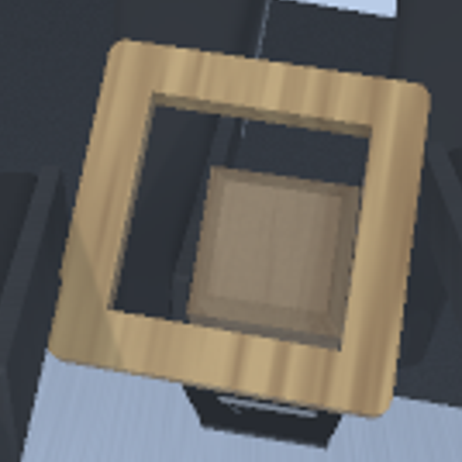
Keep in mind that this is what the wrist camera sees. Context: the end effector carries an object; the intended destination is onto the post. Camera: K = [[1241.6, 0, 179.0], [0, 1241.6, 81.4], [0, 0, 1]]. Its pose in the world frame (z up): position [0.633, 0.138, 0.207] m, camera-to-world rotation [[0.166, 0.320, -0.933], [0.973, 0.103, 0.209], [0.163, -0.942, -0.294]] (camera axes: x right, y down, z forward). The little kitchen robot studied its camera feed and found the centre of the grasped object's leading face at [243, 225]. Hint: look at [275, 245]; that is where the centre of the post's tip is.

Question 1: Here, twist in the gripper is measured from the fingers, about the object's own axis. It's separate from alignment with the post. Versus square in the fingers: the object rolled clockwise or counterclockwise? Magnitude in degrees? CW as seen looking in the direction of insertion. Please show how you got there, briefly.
Across its leading end, its midline runs from [84, 199] to [407, 253]
Square in the fingers, that would run from [80, 234] to [407, 216]
So it's rolled about 13° clockwise
Final answer: clockwise, 13°
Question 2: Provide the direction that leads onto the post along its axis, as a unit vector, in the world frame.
[-0.74, 0.30, -0.60]
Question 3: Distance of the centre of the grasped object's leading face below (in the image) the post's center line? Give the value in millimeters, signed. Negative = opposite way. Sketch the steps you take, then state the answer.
Leading end at [243, 225], post at [275, 245]
Gap along the axis ≈ 3.6 mm
Pushed straight on, it lands at [243, 233]
Its miss has a component of 11.8 px up in the image
Scale that way ≈ 9.02 px/mm
Offset = 11.8 / 9.02 = 1.3 mm
Final answer: -1.3
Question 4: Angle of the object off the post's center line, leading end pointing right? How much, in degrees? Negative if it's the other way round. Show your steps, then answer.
Leading end at [243, 225]
10 mm back along its center line: [241, 200]
If it were straight, that would be at [241, 200]
The difference has a component of 0.0 px right
At about 10.14 px/mm, that's 0.0 / 10.14 = 0.0 mm
Its back end leans asin(0.0 / 10) = 0° that way
Final answer: 0
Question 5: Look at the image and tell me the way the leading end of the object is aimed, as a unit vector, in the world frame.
[-0.74, 0.30, -0.60]
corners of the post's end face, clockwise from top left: [225, 180], [341, 197], [326, 312], [207, 294]
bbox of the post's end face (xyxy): [207, 180, 341, 312]
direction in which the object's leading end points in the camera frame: [0.07, 0.35, 0.93]
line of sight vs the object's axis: 14°
